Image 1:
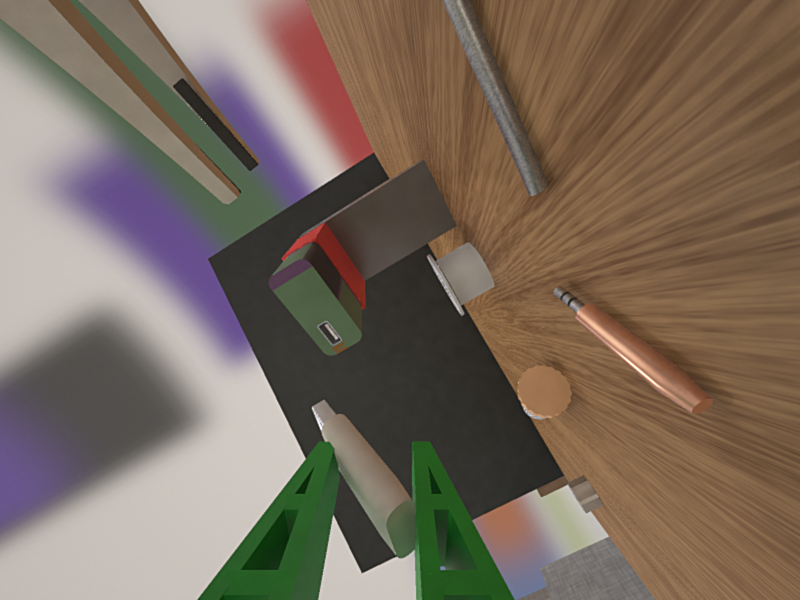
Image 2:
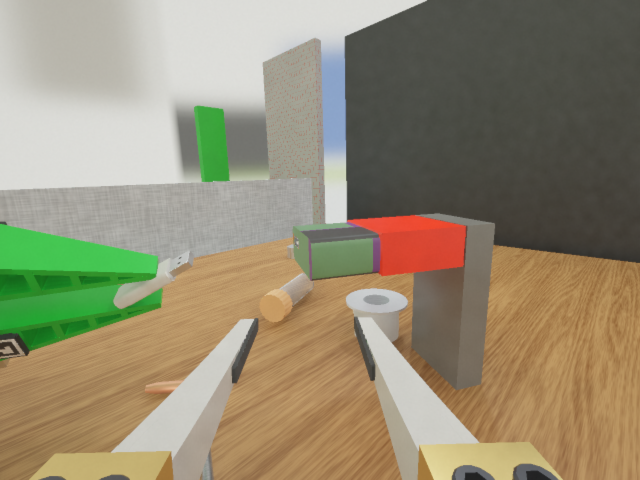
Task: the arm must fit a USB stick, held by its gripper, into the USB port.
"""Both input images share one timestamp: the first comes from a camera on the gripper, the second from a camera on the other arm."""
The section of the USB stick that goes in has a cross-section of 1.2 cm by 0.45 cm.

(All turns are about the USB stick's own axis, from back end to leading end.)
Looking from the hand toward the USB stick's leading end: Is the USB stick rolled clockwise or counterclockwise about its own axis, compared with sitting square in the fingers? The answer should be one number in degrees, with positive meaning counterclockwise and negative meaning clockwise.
14
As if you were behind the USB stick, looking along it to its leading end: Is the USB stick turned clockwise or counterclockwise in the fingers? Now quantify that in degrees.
14° counterclockwise
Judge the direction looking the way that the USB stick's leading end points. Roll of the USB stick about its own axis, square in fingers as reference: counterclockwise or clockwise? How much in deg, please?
14° counterclockwise
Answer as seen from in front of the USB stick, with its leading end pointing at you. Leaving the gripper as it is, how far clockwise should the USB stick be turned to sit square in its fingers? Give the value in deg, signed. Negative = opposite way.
-14
